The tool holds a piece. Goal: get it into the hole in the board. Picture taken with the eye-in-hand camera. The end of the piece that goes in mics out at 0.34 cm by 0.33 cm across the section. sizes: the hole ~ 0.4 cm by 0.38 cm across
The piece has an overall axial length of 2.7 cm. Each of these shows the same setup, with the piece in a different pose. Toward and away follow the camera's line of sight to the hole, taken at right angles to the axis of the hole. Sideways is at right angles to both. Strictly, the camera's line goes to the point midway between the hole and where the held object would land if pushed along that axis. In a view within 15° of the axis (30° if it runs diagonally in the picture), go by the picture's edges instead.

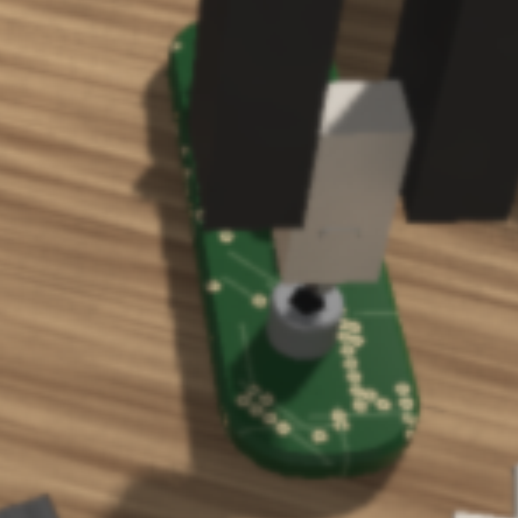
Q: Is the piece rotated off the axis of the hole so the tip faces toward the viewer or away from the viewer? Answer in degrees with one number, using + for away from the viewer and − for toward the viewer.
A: 0
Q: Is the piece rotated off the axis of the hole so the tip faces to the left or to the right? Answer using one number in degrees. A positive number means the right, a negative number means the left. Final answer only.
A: 0
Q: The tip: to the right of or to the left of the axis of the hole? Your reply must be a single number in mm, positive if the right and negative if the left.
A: 0.9
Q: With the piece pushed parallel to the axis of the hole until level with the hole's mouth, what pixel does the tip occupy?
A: [318, 291]

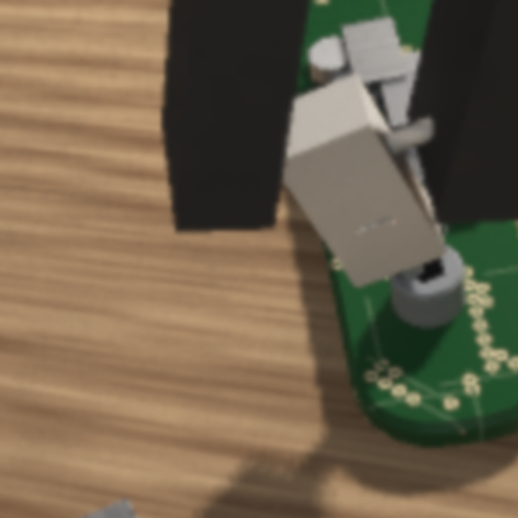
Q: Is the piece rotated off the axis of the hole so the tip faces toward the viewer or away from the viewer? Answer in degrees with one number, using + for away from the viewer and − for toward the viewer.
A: 2
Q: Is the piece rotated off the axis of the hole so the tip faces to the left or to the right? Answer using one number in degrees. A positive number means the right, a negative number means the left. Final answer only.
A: 16
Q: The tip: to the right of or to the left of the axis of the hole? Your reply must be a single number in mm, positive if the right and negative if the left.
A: -1.7
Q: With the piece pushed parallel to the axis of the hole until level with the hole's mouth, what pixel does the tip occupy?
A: [409, 274]

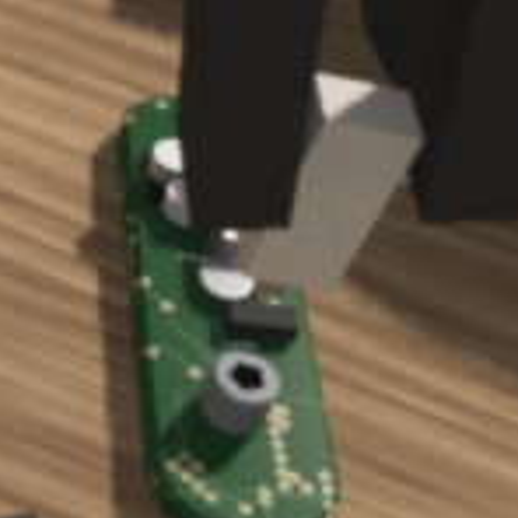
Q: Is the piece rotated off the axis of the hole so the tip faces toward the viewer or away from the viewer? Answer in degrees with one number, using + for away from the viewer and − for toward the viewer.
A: -2
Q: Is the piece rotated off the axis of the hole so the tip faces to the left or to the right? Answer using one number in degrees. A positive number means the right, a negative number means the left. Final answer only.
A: -4
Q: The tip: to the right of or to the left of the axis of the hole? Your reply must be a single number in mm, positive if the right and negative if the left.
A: -1.9
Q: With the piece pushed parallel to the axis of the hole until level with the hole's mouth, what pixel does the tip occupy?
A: [239, 351]

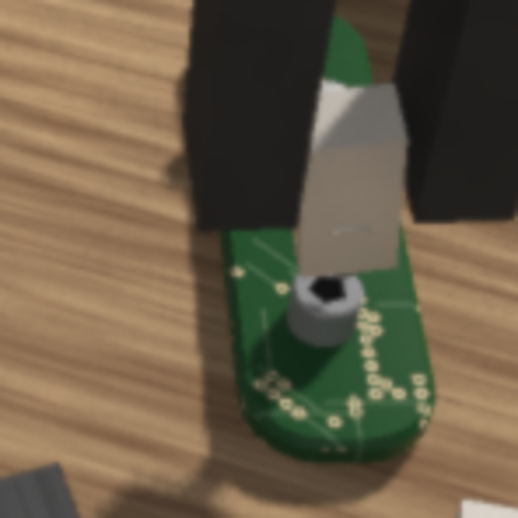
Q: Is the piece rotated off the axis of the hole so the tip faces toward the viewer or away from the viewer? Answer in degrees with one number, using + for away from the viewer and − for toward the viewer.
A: 9
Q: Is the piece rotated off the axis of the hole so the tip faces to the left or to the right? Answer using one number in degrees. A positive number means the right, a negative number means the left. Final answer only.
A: 5
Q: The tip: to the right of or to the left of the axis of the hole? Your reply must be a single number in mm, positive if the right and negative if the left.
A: 1.1
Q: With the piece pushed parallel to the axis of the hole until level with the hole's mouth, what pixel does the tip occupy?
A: [338, 285]

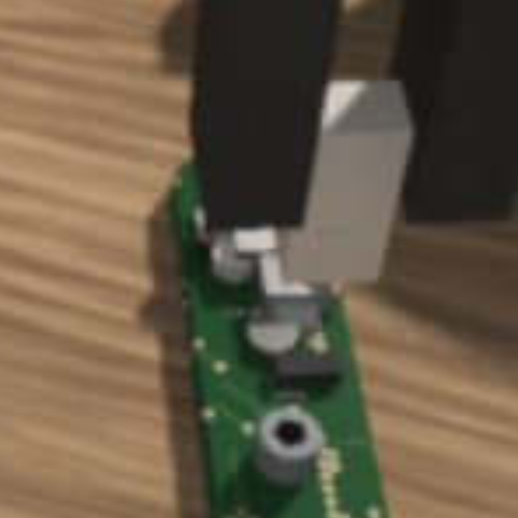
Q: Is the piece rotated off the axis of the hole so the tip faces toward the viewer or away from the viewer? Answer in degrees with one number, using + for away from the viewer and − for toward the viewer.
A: 0
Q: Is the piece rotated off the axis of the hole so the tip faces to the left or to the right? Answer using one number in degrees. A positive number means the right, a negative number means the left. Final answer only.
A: 0
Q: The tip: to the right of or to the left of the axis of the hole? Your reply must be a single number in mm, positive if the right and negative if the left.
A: 0.0
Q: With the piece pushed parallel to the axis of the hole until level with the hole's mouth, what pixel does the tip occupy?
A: [290, 432]

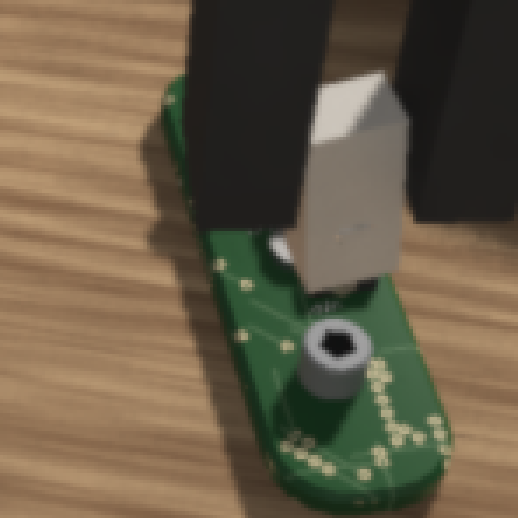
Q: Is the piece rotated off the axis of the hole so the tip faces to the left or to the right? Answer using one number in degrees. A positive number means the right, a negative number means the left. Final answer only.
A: 7
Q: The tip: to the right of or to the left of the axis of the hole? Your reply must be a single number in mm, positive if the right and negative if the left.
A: -1.0
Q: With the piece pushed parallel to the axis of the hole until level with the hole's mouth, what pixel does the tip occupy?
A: [328, 344]

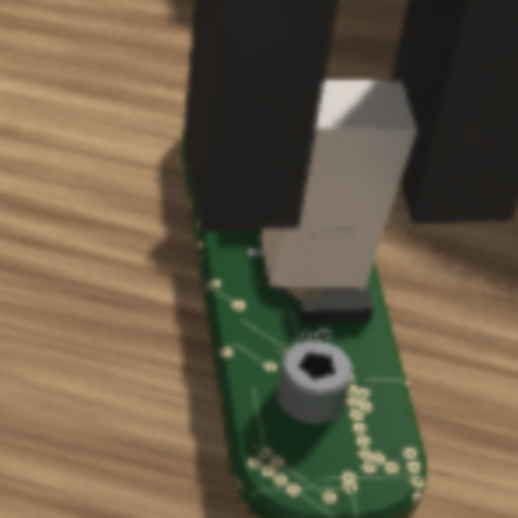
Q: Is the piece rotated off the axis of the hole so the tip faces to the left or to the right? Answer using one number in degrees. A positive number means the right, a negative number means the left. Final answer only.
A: -5
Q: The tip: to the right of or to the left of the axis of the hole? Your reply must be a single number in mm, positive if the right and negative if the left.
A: -2.8
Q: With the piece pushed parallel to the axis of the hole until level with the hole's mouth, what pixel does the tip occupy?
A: [294, 353]

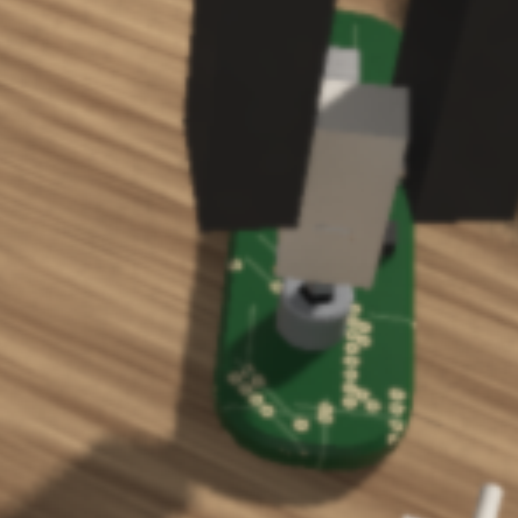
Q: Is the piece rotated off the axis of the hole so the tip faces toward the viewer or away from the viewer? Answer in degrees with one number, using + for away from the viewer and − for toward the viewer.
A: 0
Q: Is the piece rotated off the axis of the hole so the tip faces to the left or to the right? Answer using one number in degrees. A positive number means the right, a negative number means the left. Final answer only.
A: 0
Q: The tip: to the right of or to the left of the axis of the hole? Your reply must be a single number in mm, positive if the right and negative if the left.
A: 0.0
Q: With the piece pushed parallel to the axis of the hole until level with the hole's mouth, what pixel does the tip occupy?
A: [317, 290]
